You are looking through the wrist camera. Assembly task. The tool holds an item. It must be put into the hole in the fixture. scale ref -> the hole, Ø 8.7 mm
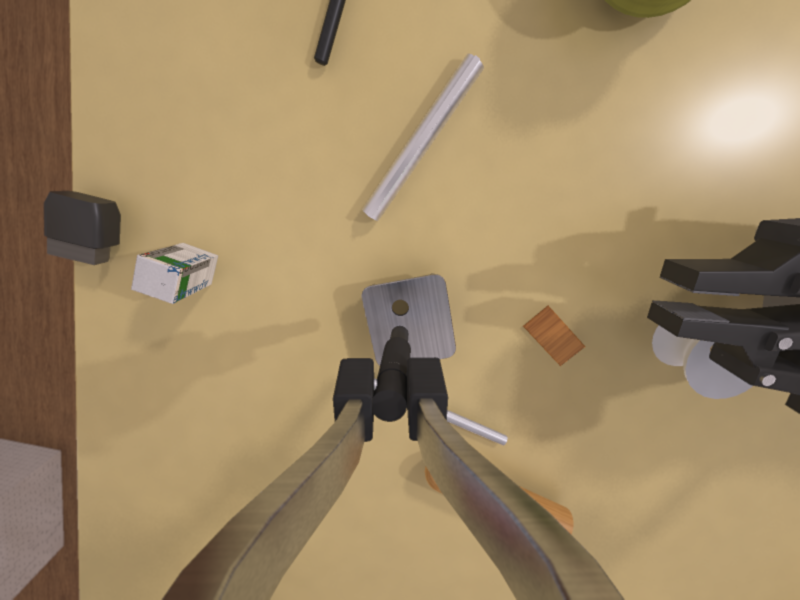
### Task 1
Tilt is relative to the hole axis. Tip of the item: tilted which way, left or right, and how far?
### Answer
2° to the right
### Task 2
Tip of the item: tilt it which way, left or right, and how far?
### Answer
2° to the left
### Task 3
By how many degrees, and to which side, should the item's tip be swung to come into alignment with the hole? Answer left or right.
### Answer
2 degrees, left
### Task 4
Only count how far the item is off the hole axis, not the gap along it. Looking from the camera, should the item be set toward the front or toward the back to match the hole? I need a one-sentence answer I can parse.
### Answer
It should be set toward the front.
